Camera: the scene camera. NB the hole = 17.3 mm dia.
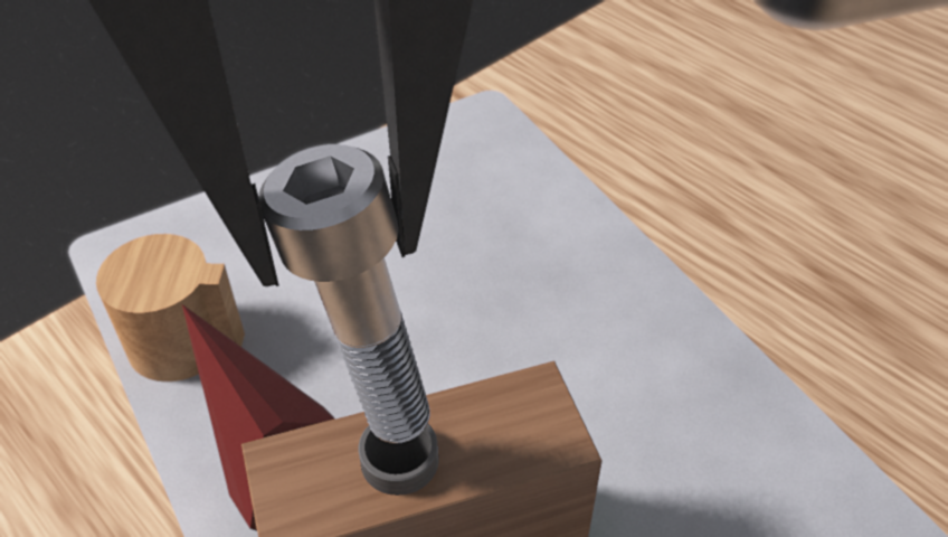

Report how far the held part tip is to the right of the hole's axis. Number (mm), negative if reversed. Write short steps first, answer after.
Tip at [400, 417], hole at [398, 445]
Gap along the axis ≈ 11.5 mm
Pushed straight in, it lands at [403, 443]
Its miss has a component of 5.3 px to the right
Scale that way ≈ 3.89 px/mm
Offset = 5.3 / 3.89 = 1.4 mm
=> 1.4
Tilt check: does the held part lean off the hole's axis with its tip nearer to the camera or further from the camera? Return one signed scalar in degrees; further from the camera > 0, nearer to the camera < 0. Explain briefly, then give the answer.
If it were straight, the held part would be seen about 34° from end-on
It's seen about 38° from end-on
Its top leans 38 - 34 = 4° further from the camera, so its tip points nearer to the camera
=> -4
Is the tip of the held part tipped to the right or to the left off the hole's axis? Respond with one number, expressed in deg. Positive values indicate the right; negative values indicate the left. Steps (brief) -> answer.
Tip at [400, 417]
50 mm back along its center line: [353, 279]
If it were straight, that would be at [386, 284]
The difference has a component of 32.5 px to the left
At about 4.76 px/mm, that's 32.5 / 4.76 = 6.8 mm
Its top leans asin(6.8 / 50) = 8° that way, so its tip points to the right
=> 8
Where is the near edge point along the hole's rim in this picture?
[401, 474]
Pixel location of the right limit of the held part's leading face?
[428, 411]
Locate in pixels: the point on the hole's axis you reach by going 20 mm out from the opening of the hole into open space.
[392, 400]
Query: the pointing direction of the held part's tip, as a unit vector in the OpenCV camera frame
[0.15, 0.70, 0.70]
